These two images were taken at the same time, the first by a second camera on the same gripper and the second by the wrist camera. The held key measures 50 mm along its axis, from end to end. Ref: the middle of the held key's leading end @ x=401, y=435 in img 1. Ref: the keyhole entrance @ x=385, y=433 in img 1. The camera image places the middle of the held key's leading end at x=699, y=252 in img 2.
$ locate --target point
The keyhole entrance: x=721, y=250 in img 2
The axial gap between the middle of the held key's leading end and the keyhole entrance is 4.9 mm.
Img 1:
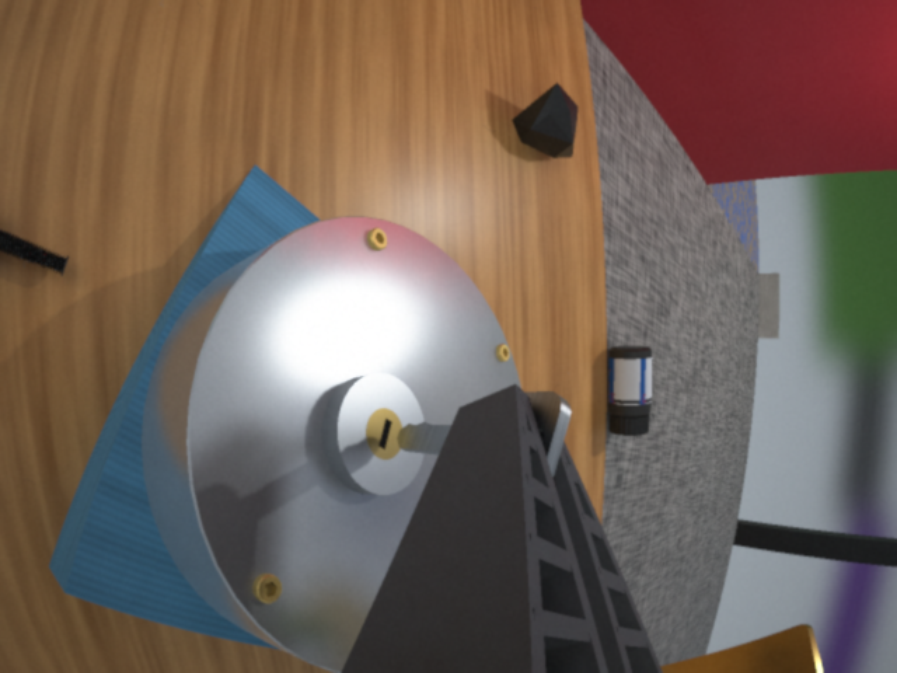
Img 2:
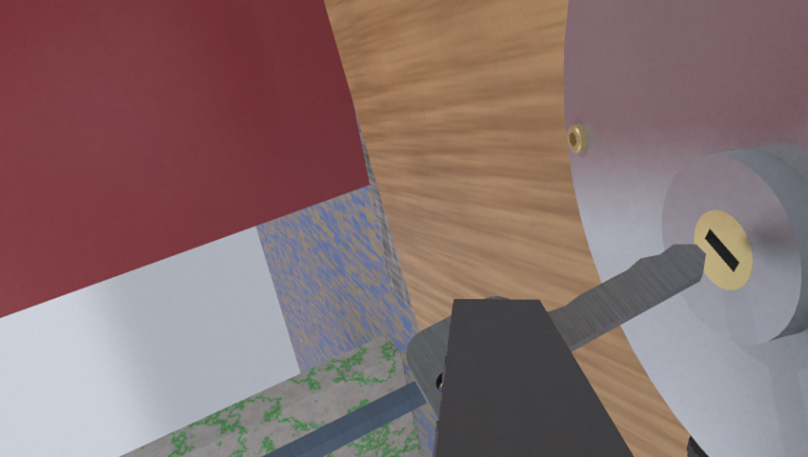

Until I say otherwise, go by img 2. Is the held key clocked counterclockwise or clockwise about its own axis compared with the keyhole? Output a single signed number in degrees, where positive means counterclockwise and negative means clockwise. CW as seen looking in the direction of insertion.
-2
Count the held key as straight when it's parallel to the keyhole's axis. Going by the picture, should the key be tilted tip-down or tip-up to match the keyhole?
tip-down
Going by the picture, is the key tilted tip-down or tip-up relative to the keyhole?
tip-up
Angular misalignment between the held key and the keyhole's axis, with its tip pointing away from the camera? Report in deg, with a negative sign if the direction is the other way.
-3
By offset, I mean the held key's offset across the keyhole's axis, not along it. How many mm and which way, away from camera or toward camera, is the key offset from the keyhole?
1.1 mm toward the camera.
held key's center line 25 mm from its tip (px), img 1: x=465, y=439
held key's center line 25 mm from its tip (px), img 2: x=571, y=322
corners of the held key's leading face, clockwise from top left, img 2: x=696, y=244, x=706, y=253, x=703, y=261, x=693, y=251
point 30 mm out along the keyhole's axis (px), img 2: x=558, y=289
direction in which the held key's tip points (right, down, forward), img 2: [0.88, -0.42, 0.19]
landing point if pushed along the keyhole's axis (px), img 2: x=725, y=246
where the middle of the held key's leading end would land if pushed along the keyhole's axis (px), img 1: x=387, y=436
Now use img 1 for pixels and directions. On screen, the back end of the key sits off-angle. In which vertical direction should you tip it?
Up
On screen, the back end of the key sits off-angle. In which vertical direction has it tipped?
Down
